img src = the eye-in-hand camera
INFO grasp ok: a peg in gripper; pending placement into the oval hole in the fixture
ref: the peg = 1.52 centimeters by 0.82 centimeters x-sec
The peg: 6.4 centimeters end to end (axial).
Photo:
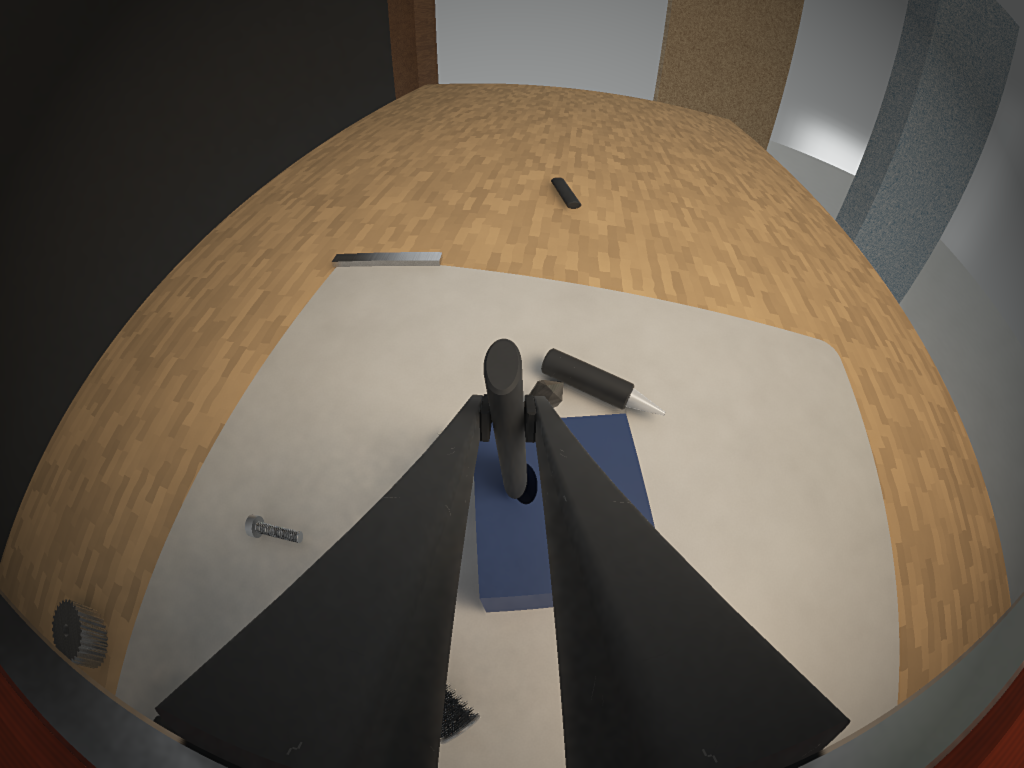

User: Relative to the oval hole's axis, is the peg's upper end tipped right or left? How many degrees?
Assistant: 4° left
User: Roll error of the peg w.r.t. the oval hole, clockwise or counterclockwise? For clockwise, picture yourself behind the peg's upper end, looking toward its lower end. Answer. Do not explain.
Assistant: Clockwise
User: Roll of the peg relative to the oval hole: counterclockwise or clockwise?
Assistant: Clockwise
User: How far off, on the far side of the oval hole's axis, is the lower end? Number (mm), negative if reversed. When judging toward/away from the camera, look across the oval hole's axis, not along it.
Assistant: 0.9
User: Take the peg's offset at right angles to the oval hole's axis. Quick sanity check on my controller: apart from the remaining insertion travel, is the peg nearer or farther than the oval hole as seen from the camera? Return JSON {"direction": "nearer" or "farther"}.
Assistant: {"direction": "farther"}
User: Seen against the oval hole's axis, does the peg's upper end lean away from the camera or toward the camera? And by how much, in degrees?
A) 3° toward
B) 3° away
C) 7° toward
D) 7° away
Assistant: A
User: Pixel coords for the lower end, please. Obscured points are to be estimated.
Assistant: (515, 479)
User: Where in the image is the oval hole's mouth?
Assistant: (524, 482)
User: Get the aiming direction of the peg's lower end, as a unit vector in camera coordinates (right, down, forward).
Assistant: [0.05, 0.58, 0.81]
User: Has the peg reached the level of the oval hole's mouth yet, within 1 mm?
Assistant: Yes
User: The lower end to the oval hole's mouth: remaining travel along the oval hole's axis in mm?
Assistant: 0.5 mm
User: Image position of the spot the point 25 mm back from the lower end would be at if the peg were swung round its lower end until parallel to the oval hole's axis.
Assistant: (517, 443)
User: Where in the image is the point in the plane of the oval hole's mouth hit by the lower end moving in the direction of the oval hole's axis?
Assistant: (515, 479)
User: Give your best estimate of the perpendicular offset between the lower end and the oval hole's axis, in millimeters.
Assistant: 3.5
